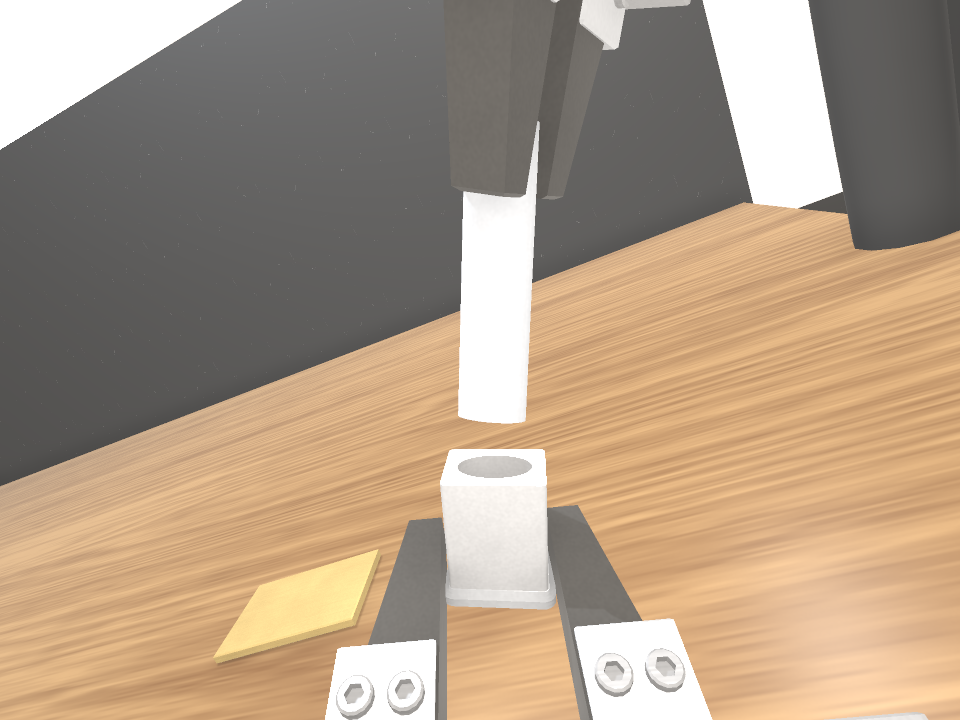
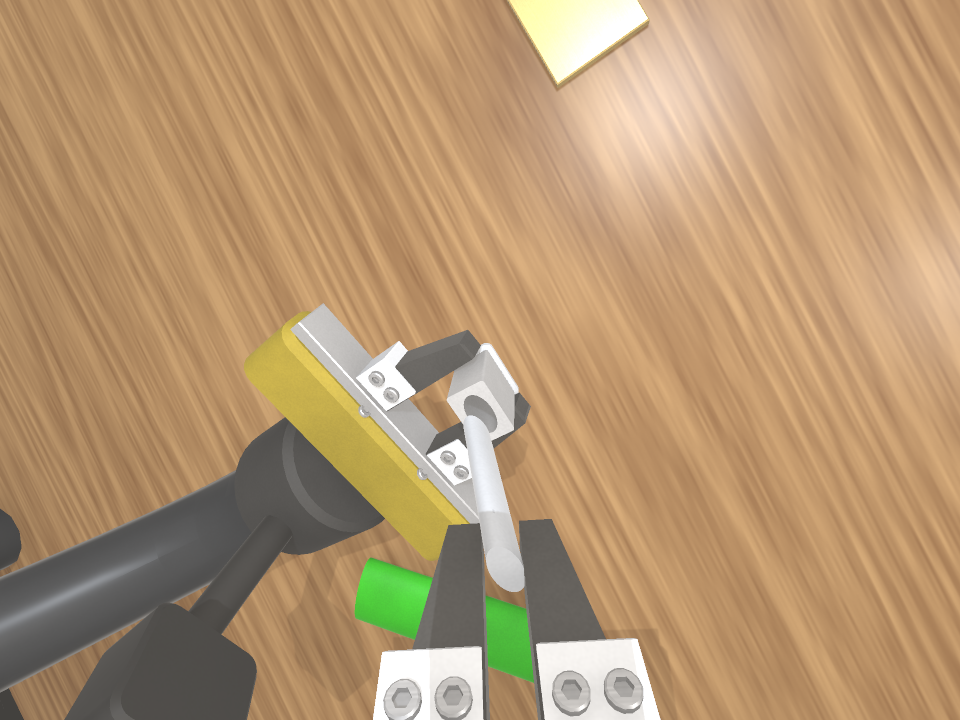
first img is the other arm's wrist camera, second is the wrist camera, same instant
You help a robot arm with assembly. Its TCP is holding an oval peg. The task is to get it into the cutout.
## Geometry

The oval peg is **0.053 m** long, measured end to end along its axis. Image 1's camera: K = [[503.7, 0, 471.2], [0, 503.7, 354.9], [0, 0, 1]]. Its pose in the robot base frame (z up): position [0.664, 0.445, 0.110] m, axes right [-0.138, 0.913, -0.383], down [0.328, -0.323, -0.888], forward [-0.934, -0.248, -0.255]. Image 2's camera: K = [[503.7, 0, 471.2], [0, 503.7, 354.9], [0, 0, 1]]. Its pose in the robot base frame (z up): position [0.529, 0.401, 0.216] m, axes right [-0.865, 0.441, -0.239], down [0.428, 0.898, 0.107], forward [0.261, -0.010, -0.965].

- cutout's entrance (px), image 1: (494, 466)
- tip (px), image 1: (491, 417)
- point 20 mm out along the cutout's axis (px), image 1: (489, 373)
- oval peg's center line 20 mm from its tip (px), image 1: (495, 313)
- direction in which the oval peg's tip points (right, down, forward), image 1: [-0.03, 0.99, 0.17]
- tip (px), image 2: (477, 433)
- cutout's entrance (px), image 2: (480, 414)
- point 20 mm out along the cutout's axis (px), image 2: (476, 450)
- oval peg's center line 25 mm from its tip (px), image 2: (488, 484)
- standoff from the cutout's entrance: 0.0110 m
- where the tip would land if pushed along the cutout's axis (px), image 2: (479, 414)
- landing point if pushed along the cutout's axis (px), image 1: (494, 467)
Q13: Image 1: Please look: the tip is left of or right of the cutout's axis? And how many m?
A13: 0.0001 m left
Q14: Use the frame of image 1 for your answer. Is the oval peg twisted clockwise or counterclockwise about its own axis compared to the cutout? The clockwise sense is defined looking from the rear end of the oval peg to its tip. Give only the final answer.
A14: clockwise
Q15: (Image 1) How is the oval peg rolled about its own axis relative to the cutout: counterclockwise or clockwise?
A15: clockwise
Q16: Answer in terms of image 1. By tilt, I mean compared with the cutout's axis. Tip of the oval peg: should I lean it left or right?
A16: Right.
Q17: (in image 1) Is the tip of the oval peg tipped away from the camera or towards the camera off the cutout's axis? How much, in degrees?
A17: 9.2 deg towards
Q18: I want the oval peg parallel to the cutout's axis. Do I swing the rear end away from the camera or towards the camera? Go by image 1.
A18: towards
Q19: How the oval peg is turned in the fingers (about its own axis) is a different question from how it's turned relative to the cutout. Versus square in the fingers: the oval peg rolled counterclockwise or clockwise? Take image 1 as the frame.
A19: counterclockwise
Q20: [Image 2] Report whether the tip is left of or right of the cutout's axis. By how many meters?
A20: 0.0003 m left
